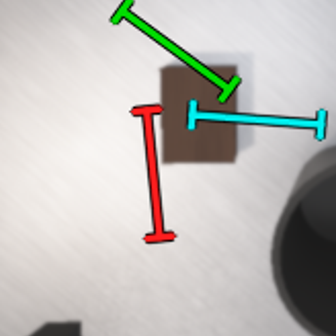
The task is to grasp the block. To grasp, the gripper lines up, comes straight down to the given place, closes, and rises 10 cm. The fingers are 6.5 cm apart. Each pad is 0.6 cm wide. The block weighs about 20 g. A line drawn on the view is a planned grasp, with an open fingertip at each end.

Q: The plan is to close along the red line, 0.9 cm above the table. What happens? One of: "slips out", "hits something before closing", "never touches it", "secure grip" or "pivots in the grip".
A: never touches it
